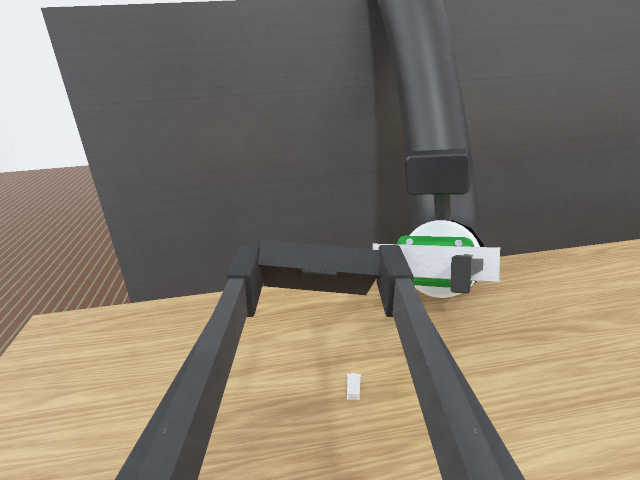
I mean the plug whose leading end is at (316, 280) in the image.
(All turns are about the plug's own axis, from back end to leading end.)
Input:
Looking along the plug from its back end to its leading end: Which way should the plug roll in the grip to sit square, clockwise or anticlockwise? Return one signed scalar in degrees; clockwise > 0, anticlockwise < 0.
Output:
-4
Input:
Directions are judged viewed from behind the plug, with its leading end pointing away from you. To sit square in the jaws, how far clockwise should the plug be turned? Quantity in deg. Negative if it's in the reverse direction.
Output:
-4
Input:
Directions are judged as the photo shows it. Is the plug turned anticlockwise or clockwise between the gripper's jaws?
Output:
clockwise
